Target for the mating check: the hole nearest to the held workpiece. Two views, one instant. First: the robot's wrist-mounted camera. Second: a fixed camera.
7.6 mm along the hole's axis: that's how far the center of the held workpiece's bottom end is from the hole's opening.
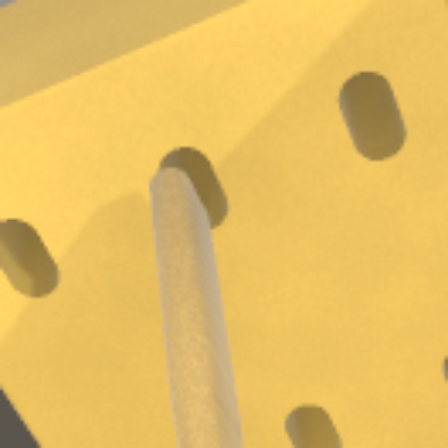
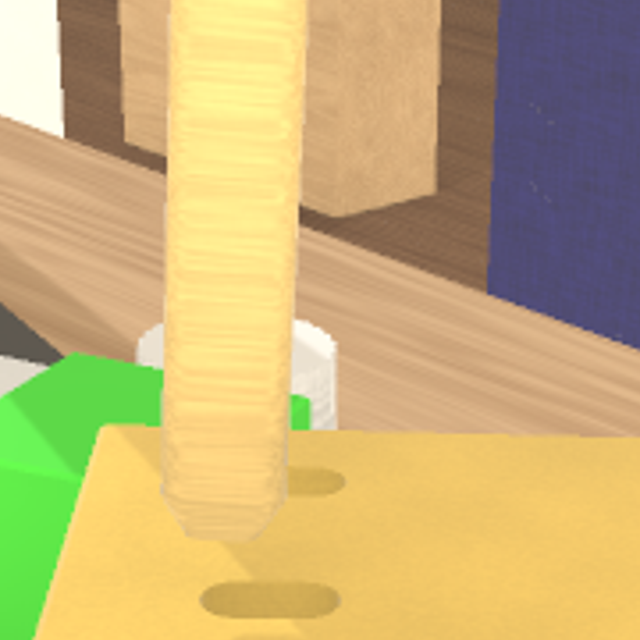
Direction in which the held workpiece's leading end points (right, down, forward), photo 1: [-0.12, -0.69, 0.72]
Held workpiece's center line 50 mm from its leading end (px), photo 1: (205, 408)
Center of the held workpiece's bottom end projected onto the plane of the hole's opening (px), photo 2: (223, 602)
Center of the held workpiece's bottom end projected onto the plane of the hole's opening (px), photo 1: (177, 165)
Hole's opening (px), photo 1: (193, 189)
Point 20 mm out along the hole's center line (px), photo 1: (197, 260)
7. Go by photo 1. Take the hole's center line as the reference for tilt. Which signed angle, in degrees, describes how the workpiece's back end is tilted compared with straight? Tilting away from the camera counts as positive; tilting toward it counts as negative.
+2°
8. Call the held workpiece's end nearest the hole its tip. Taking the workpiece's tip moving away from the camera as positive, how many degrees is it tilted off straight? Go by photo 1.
-2°
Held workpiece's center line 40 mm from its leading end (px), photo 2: (235, 128)
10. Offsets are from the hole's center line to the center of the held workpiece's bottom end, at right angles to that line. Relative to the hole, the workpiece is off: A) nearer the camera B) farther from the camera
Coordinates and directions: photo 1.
A
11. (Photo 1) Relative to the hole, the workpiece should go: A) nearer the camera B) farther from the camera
B
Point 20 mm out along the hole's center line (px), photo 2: (269, 415)
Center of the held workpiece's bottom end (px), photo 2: (222, 533)
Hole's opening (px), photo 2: (270, 599)
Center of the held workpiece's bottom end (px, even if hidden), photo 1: (178, 190)
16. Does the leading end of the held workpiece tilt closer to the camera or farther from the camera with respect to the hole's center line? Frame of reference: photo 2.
Closer
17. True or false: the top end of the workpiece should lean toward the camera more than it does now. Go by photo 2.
True
